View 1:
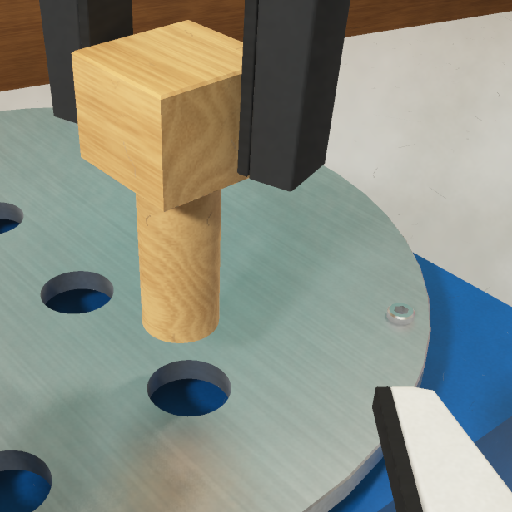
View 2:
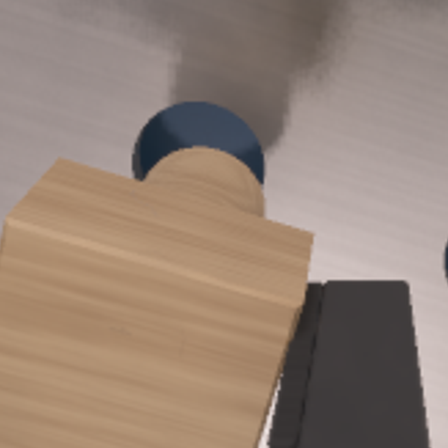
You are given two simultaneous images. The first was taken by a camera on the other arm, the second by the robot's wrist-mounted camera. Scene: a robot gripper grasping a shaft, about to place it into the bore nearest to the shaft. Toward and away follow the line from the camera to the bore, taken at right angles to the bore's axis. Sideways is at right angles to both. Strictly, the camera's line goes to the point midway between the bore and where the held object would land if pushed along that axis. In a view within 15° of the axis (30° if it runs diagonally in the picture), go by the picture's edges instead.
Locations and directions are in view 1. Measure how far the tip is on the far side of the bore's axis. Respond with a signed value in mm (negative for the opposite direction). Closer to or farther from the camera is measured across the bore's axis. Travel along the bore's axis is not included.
2.5
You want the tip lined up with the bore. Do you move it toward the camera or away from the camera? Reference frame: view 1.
Toward
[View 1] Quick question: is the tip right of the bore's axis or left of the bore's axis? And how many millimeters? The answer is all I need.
Left, 1.8 mm
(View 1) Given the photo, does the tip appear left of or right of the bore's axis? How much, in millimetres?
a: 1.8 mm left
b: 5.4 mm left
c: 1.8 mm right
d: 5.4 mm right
a
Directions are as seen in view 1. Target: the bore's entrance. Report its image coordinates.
[189, 387]
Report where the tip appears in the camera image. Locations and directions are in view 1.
[180, 319]
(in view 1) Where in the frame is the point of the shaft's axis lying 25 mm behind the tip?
[178, 221]
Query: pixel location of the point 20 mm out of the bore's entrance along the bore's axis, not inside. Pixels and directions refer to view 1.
[188, 318]
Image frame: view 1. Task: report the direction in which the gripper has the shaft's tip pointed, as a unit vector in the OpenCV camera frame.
[0.01, 0.79, 0.61]
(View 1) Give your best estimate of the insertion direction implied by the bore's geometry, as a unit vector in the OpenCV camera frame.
[0.00, 0.79, 0.61]
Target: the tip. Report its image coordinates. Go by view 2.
[202, 209]
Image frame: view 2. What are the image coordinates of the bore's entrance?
[198, 167]
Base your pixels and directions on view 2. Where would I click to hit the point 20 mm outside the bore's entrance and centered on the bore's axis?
[177, 205]
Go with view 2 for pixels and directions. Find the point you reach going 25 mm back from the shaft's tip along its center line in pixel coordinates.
[175, 270]
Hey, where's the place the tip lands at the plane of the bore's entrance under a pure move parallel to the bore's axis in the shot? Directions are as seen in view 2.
[218, 173]
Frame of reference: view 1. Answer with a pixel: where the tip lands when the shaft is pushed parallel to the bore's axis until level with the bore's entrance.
[181, 380]
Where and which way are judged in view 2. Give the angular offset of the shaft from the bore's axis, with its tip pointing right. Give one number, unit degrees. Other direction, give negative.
-0.4
